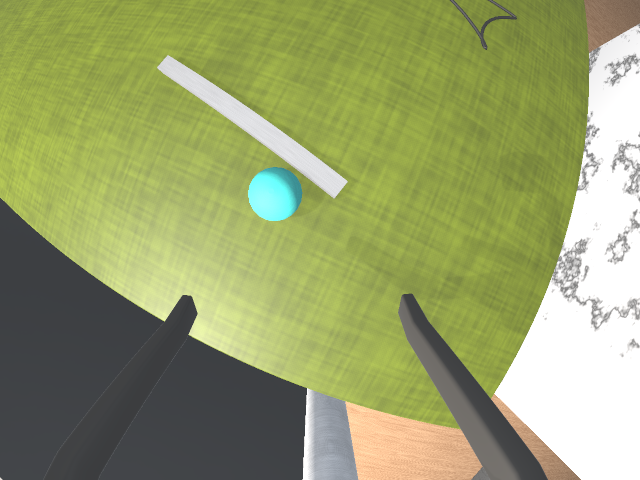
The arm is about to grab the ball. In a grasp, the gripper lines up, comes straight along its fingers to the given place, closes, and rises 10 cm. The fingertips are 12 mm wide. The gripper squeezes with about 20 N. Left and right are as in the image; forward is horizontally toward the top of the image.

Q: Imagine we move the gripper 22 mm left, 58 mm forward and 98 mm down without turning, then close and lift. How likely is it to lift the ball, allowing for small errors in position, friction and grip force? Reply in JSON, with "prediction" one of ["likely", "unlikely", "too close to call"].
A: {"prediction": "too close to call"}

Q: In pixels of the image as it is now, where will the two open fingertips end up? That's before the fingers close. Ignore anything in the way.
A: (216, 199) and (336, 196)

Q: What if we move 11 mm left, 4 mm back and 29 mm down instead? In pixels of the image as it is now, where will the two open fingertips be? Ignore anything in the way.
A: (198, 297) and (365, 298)

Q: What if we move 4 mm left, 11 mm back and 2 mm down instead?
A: (191, 324) and (389, 324)

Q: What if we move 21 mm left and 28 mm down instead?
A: (181, 290) and (348, 291)

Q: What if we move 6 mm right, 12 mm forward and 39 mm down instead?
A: (228, 268) and (391, 266)
